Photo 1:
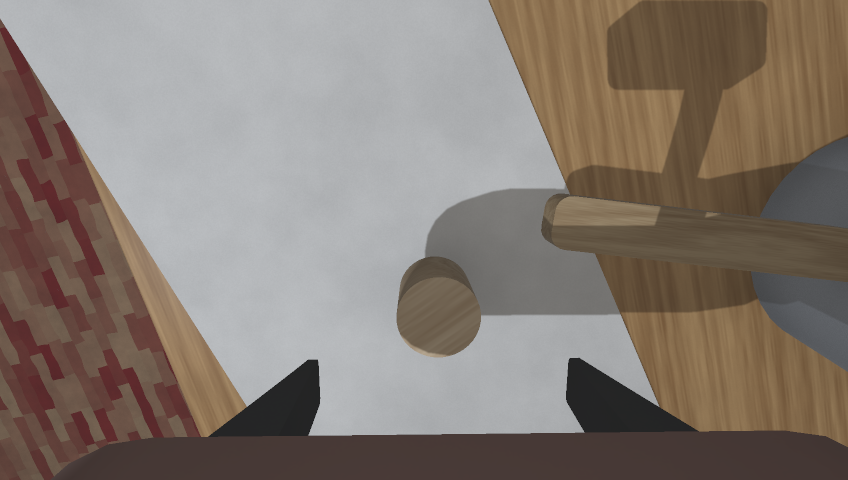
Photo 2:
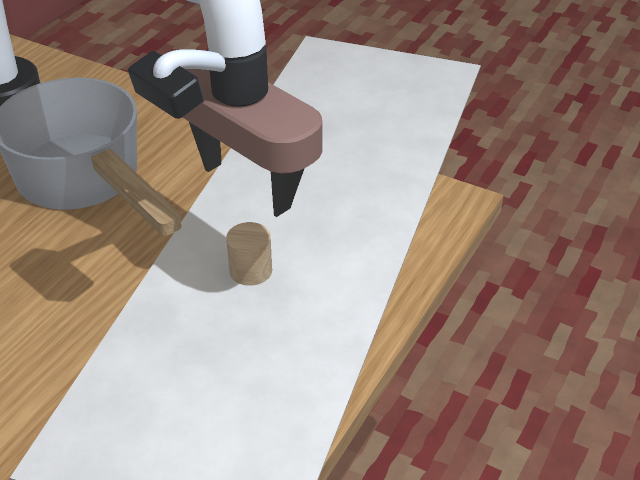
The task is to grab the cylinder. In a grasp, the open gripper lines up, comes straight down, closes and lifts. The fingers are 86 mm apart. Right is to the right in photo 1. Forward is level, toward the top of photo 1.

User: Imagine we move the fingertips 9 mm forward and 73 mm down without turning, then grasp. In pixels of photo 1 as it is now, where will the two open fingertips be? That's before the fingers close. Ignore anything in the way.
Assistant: (350, 290) and (517, 289)

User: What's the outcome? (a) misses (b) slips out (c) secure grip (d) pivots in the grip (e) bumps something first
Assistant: c
